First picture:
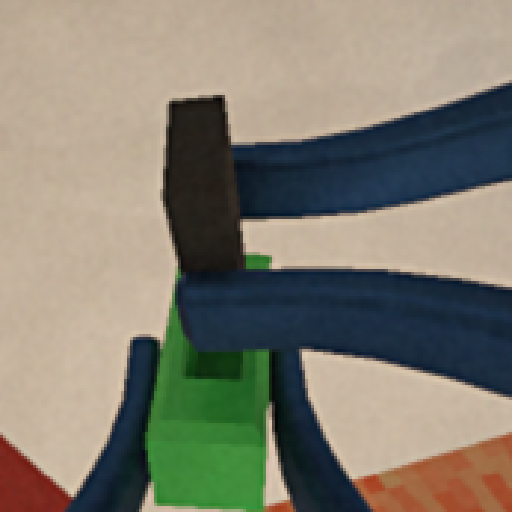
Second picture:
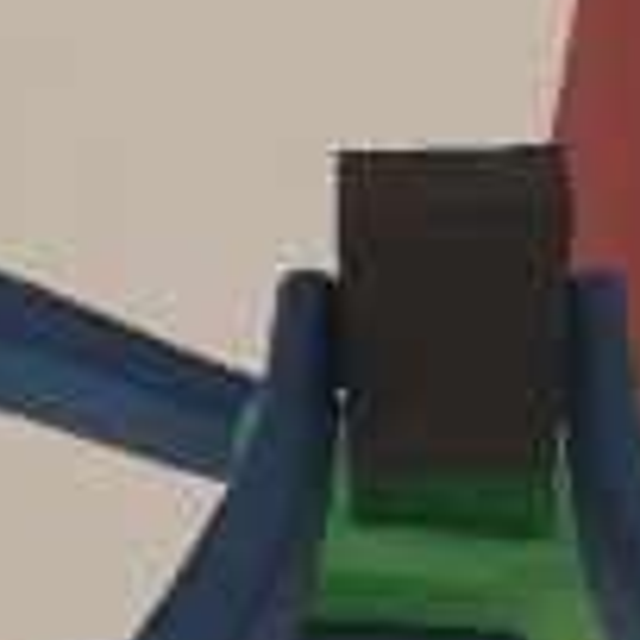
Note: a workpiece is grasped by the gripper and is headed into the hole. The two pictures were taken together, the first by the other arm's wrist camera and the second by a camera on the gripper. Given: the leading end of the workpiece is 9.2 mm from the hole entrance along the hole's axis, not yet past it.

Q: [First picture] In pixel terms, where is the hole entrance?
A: (217, 329)
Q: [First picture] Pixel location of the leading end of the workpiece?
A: (222, 300)
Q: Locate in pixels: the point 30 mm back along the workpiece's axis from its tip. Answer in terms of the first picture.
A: (199, 168)
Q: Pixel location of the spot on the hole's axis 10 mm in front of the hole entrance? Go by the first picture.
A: (216, 289)
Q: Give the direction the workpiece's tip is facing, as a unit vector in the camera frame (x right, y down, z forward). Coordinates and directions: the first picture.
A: [0.13, 0.63, 0.77]
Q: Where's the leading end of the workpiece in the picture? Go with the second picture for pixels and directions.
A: (451, 444)
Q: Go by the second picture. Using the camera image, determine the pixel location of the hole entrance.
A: (455, 489)
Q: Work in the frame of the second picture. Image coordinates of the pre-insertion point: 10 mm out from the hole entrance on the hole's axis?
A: (471, 431)
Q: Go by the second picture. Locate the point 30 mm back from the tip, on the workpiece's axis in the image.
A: (451, 214)
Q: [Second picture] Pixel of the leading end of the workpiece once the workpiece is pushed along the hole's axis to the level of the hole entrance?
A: (436, 497)
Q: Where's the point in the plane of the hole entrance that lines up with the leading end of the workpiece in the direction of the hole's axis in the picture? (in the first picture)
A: (223, 337)
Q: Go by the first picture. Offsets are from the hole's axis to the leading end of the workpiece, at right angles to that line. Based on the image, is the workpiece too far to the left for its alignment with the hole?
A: No
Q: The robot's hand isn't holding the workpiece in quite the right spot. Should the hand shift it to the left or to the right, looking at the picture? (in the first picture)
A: It should shift it to the left.
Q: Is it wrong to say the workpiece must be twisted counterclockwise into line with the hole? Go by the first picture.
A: Yes
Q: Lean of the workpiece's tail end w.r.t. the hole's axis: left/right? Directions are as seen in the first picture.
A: left
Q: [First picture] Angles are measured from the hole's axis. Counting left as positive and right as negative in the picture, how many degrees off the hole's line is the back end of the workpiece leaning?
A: 5.8°
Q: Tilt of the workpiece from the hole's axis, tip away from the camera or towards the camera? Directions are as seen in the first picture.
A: away
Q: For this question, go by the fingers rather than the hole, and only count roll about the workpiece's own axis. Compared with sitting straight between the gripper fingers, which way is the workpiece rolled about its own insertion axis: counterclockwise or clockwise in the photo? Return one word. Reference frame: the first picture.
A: counterclockwise
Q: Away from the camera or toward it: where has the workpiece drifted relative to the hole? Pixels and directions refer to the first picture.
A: Toward it
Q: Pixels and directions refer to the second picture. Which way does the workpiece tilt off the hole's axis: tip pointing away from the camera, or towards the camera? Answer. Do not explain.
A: towards
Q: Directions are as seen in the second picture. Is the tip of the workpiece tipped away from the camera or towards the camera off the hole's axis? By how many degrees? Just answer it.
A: towards, 3.1 deg
